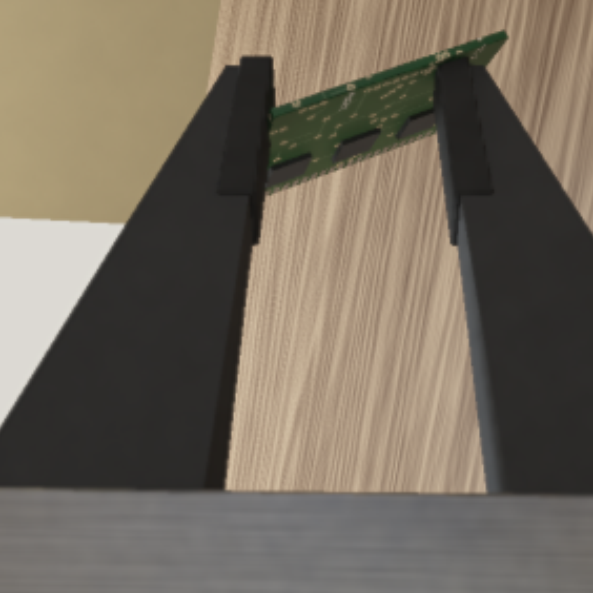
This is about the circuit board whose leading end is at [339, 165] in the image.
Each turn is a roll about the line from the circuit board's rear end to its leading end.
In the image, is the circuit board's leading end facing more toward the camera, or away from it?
Away

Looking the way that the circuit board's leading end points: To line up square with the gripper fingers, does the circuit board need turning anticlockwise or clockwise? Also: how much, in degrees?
25° clockwise

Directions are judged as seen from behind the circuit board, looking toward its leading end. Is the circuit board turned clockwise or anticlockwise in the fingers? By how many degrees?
25° anticlockwise

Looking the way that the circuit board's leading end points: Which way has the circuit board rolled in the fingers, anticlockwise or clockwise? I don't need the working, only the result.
Anticlockwise
